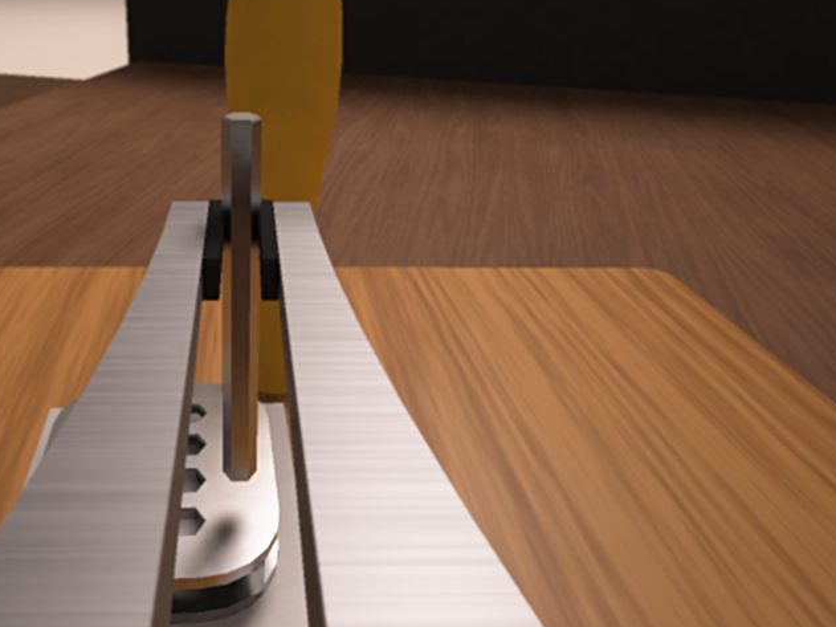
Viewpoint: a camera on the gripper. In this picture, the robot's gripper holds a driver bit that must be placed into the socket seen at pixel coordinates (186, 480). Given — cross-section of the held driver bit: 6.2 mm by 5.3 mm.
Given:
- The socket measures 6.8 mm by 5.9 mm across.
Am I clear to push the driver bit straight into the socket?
Not yet. Roll the driver bit 2.1 deg counterclockwise, as seen from its back end. Move the driver bit 10 mm left and 7 mm to the far side. Then push it straight in.
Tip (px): x=239, y=472
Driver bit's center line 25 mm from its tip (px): x=240, y=350
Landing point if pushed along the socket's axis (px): x=239, y=503
